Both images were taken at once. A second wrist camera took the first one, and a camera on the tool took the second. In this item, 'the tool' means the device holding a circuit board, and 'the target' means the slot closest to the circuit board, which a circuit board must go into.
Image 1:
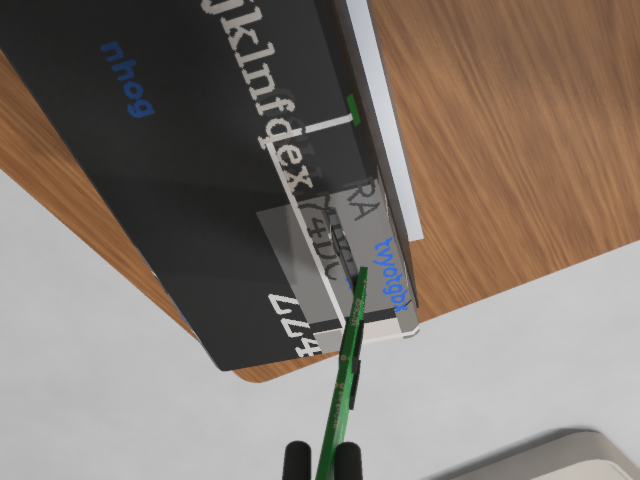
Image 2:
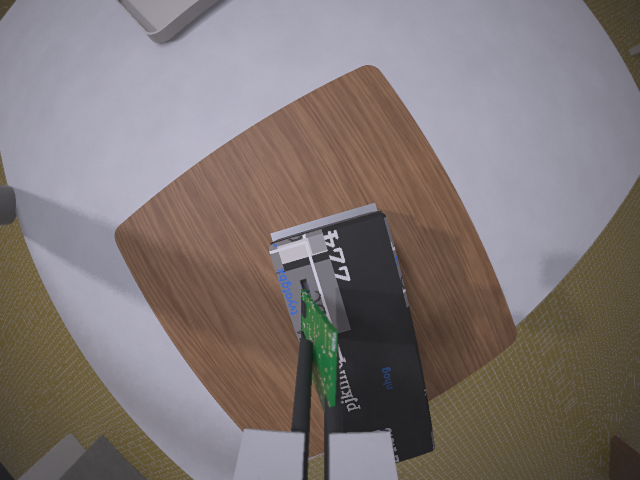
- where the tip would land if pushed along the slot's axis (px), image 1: (358, 255)
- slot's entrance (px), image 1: (344, 256)
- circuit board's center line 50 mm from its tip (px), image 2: (322, 359)
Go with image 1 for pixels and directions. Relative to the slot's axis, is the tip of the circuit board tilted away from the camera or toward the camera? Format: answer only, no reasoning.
toward
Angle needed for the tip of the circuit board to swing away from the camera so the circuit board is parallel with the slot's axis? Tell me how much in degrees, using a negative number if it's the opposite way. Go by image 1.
4
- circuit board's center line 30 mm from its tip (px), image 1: (336, 431)
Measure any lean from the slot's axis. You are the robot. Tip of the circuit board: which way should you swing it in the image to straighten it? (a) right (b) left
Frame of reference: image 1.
b
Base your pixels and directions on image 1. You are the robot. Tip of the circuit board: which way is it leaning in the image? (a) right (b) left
a
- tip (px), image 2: (302, 318)
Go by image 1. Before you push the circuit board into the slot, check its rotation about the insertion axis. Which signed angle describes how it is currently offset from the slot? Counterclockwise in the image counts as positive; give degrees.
-18°
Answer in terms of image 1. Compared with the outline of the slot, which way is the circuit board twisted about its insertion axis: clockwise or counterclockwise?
It's twisted clockwise.
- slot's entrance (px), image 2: (311, 306)
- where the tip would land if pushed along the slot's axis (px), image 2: (304, 306)
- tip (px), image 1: (360, 309)
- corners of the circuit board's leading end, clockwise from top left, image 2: (301, 288), (304, 288), (304, 346), (300, 346)
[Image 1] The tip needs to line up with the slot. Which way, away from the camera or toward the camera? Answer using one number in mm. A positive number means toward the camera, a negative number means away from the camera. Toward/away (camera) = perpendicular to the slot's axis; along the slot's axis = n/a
0
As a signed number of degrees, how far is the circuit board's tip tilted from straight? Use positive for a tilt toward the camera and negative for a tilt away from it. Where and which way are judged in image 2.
-6°
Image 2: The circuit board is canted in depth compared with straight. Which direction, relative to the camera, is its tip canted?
Away from the camera
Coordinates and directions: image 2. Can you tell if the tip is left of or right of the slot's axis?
left
